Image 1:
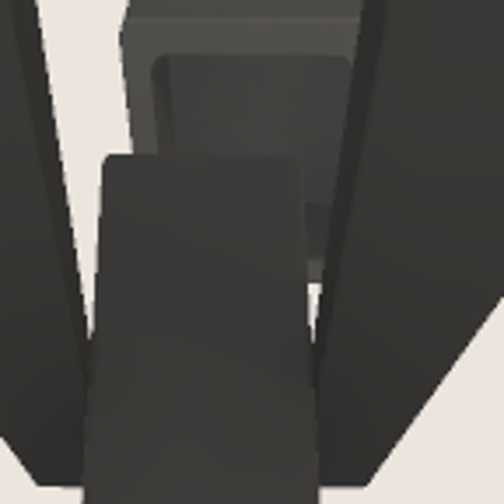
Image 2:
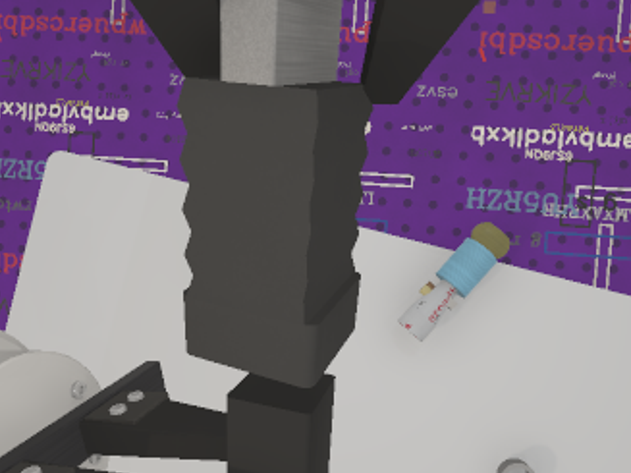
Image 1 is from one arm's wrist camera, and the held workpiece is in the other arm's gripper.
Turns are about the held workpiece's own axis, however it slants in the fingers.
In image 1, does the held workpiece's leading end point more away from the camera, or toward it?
Toward

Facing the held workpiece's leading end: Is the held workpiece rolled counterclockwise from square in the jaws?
Yes

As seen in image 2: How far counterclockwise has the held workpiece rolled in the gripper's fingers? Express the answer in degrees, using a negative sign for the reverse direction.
-23
